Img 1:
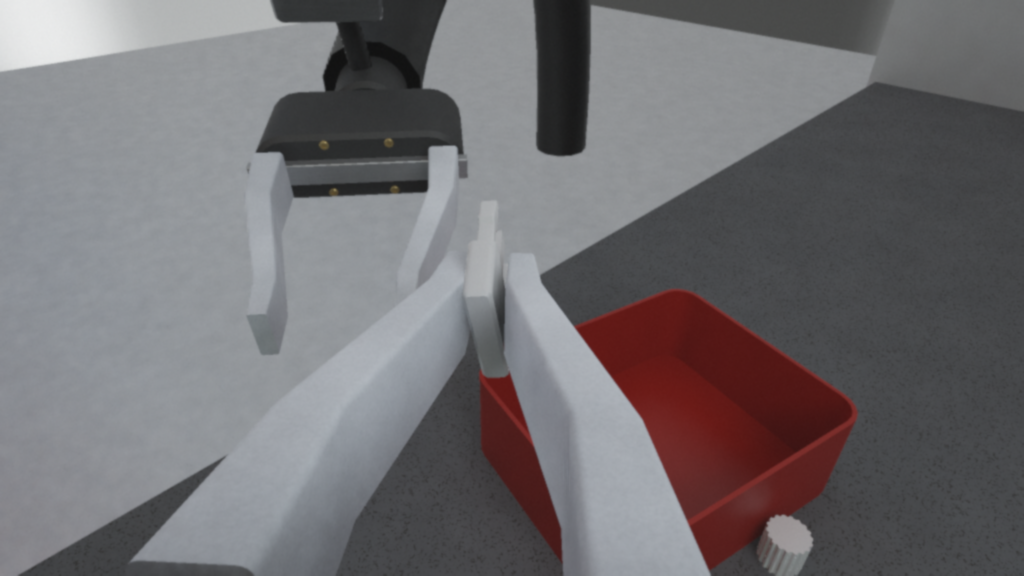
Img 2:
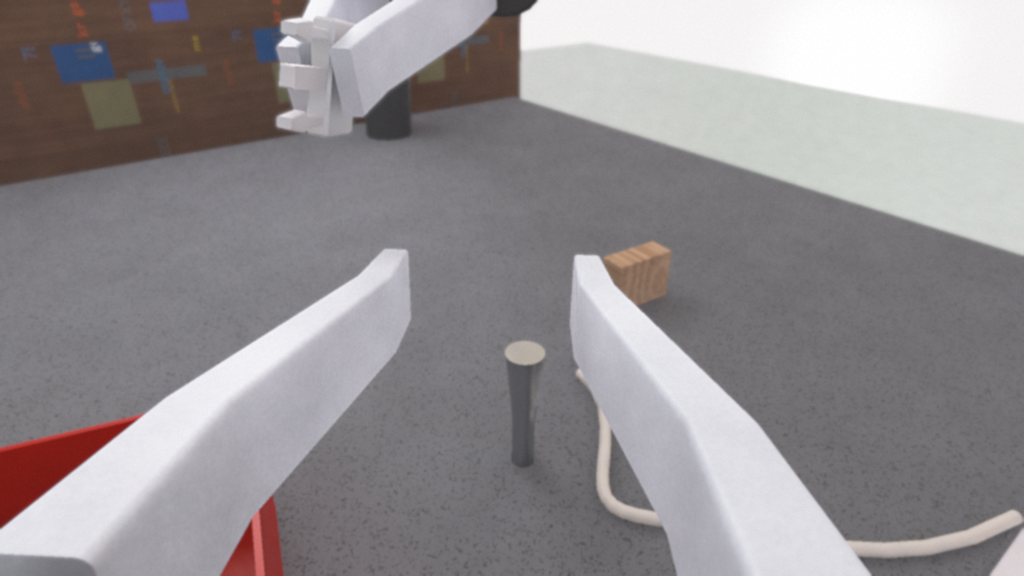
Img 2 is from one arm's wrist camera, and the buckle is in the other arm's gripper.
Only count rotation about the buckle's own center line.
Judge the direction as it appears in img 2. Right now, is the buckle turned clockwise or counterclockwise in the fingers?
Clockwise

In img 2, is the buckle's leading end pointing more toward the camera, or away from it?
Toward

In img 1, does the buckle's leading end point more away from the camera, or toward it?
Away

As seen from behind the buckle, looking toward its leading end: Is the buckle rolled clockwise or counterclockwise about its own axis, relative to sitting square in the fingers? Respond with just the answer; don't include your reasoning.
Counterclockwise

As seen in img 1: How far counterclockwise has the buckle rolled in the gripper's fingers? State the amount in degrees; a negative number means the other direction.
+7.1
